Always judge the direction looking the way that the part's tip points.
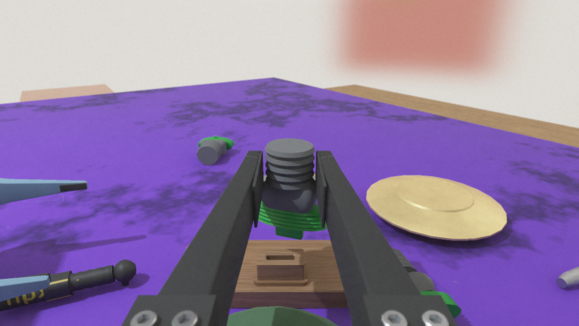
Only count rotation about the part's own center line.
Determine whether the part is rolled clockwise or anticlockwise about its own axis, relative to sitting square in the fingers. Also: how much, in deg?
Clockwise, 18 degrees
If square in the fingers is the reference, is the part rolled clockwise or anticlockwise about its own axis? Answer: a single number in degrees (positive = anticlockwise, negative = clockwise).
-18
